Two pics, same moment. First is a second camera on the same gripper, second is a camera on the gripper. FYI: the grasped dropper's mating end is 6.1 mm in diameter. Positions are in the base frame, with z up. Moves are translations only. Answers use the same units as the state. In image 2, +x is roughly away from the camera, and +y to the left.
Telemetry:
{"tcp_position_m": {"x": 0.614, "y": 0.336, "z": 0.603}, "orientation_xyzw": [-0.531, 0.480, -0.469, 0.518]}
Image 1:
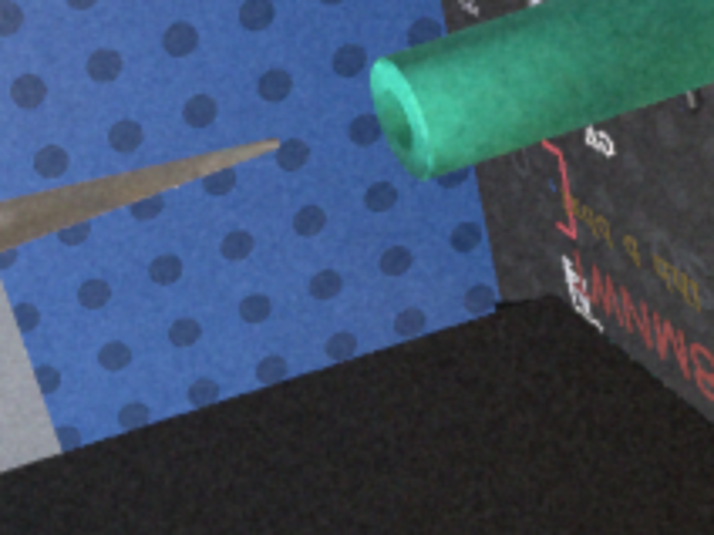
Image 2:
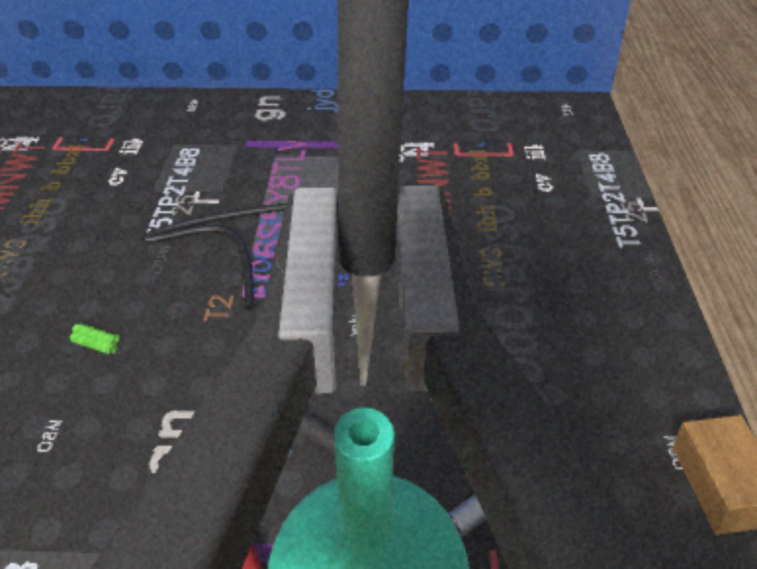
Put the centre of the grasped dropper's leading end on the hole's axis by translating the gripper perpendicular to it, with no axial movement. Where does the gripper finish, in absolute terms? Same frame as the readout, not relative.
{"x": 0.610, "y": 0.336, "z": 0.603}
